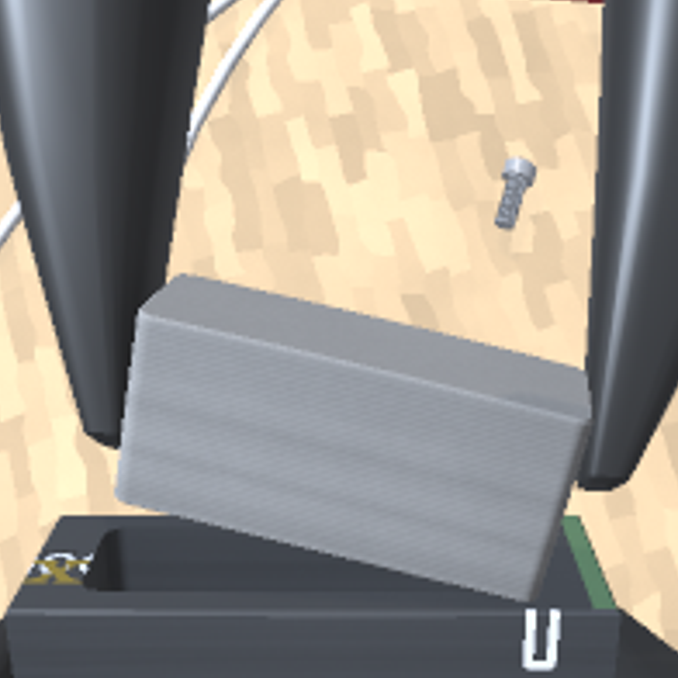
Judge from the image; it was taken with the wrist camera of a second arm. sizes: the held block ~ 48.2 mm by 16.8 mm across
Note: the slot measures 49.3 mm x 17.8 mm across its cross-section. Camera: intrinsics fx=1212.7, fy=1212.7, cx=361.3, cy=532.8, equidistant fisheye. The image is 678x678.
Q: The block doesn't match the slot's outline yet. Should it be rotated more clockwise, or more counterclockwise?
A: It should be rotated more counterclockwise.

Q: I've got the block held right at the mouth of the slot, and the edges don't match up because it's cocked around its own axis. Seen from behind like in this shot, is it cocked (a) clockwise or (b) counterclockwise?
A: a

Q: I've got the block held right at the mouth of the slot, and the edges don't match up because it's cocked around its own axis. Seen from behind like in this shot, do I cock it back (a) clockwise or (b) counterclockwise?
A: b

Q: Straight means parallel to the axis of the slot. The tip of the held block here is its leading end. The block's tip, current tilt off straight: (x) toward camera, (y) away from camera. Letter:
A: y

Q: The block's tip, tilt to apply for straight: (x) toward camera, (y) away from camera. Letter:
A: x

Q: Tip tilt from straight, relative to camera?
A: 6° away from the camera.

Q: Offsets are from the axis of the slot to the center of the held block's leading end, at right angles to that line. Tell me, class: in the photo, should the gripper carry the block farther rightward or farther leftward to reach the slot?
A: It should carry it farther leftward.

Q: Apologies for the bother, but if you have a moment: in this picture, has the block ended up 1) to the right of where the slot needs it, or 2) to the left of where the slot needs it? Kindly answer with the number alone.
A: 1

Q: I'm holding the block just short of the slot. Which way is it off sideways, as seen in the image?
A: Right.

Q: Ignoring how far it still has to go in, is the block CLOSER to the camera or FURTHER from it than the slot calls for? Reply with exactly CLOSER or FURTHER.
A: CLOSER

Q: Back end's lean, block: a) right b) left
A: a

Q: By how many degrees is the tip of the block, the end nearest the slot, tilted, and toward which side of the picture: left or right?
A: 11° to the left

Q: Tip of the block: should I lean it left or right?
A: Right.
